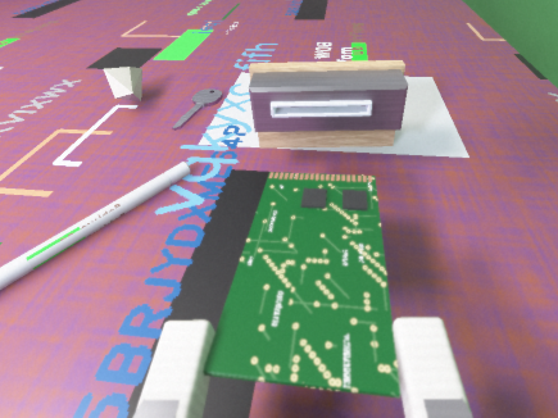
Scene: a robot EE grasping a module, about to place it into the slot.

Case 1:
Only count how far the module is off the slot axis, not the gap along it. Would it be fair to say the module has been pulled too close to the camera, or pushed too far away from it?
pushed
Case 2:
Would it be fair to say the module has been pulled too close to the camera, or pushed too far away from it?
pushed
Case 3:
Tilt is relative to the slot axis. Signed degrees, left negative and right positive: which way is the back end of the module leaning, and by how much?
-5°
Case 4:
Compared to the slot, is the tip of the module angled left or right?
Right.
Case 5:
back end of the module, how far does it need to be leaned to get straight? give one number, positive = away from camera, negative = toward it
+6°
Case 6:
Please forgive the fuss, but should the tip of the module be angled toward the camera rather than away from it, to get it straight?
Yes
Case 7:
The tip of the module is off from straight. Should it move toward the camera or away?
toward
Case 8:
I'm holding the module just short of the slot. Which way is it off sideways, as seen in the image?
Left.
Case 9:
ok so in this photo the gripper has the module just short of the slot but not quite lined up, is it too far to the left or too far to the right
too far to the left
